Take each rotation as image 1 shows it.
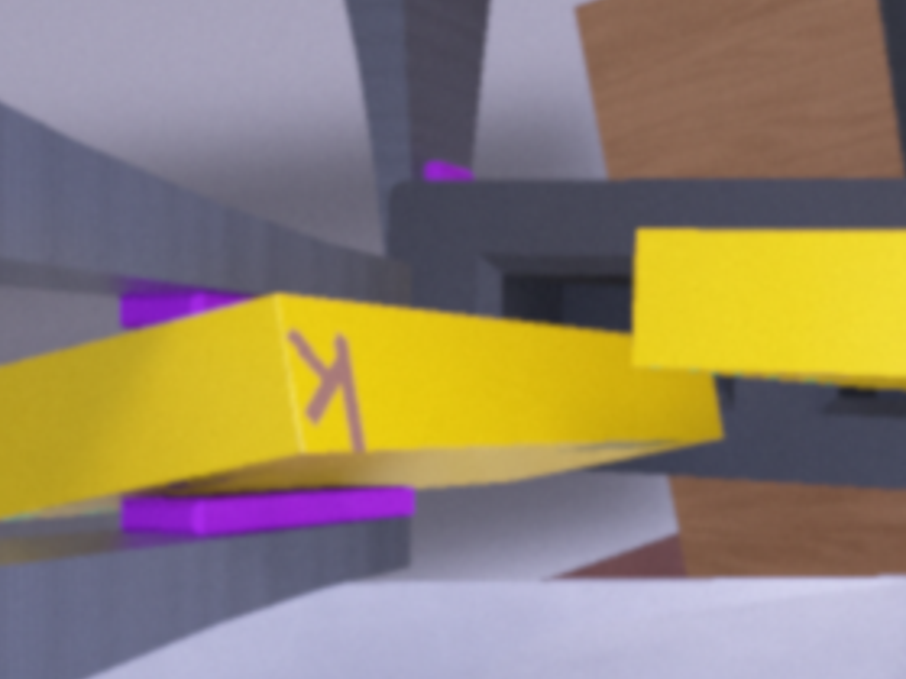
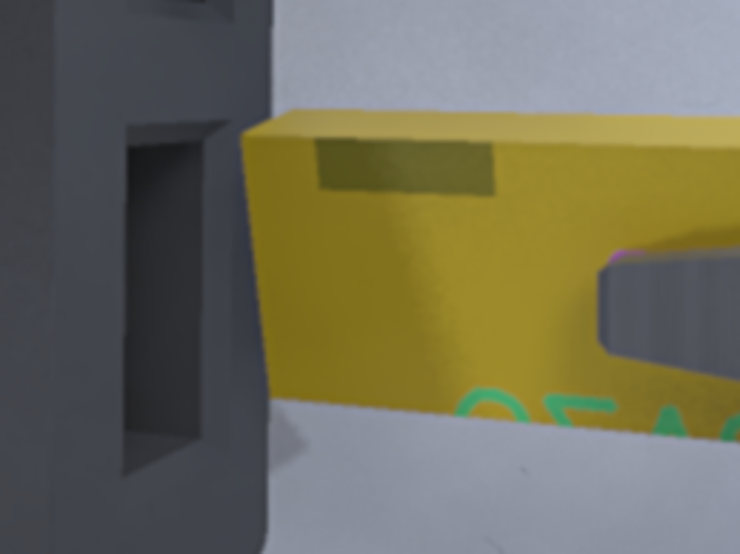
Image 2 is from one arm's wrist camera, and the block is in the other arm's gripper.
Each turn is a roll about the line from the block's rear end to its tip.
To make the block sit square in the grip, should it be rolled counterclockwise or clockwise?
Clockwise

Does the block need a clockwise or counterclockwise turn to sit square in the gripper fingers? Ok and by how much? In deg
11.2 degrees clockwise
